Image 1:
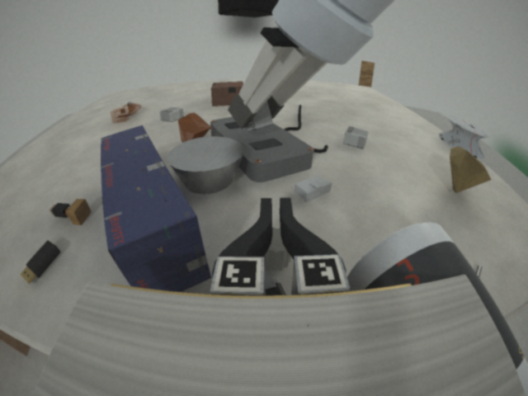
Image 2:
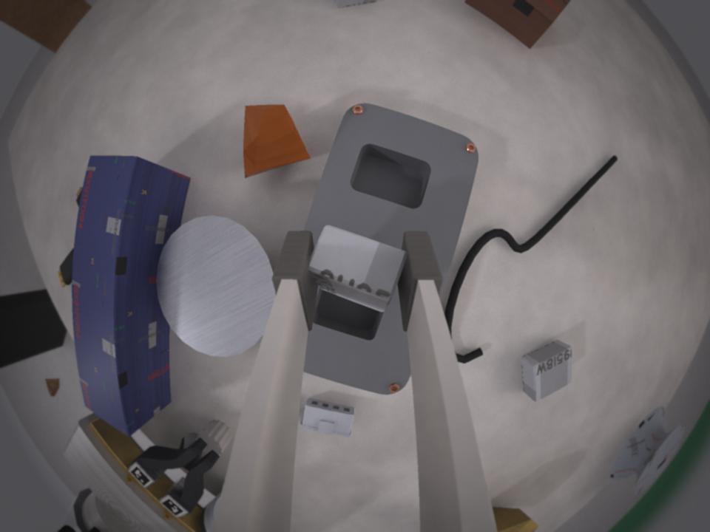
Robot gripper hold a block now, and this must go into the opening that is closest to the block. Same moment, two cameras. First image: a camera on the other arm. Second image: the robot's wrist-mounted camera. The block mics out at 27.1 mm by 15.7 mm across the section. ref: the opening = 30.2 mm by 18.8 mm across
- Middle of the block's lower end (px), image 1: (258, 128)
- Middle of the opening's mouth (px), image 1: (265, 143)
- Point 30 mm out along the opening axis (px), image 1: (266, 114)
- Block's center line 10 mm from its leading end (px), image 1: (256, 118)
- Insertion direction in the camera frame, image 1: [-0.02, 0.80, 0.61]
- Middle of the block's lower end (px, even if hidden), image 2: (358, 283)
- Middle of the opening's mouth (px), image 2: (347, 313)
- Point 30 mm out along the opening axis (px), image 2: (344, 333)
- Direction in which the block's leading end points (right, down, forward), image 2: [0.03, 0.31, 0.95]
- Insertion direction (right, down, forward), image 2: [0.01, -0.04, 1.00]
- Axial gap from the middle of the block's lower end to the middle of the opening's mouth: 11.2 mm
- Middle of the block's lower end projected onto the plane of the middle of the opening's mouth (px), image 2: (358, 279)
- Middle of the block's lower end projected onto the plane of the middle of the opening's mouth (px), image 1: (258, 138)

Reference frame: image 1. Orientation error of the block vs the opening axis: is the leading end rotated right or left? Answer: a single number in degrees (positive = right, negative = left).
15

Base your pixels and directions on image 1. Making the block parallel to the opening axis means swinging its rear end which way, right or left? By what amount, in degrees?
15 deg right

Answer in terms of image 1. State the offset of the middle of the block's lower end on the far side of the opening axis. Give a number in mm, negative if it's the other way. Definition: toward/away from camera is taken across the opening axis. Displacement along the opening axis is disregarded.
13.9

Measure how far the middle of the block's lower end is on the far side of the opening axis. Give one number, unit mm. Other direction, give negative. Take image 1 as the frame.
13.9

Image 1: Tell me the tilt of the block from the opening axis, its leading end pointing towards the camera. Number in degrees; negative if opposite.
14

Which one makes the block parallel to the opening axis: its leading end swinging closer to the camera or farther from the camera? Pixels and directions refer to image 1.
Farther

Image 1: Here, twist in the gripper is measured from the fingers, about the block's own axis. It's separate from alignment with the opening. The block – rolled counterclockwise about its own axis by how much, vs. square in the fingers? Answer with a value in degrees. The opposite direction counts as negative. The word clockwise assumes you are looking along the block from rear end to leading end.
-21
